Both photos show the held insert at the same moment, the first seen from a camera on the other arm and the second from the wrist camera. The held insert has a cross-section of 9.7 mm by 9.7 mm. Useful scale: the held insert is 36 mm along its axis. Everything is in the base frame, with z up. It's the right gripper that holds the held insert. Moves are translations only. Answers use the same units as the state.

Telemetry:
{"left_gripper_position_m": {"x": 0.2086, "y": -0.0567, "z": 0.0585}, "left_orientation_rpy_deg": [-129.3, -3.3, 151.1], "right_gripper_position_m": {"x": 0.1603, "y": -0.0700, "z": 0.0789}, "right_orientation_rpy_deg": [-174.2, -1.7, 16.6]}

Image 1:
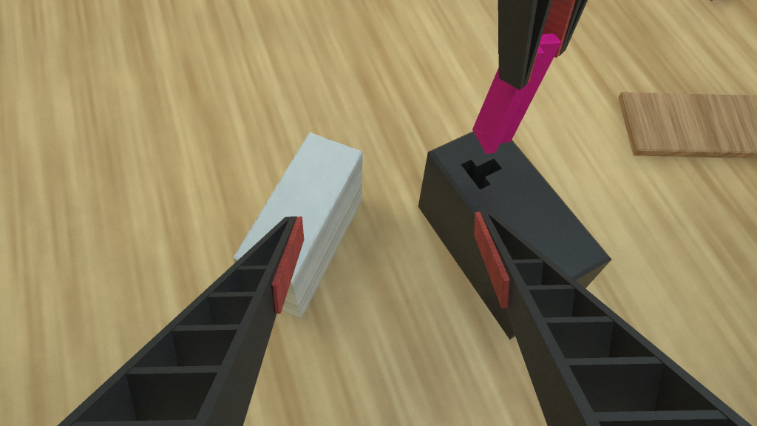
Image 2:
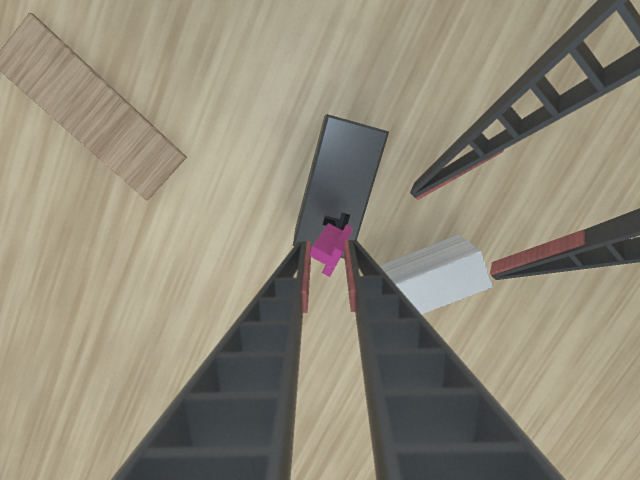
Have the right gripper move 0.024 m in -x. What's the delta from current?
{"x": -0.0240, "y": 0.0000, "z": 0.0000}
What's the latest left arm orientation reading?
[-129.3, -3.3, 151.1]
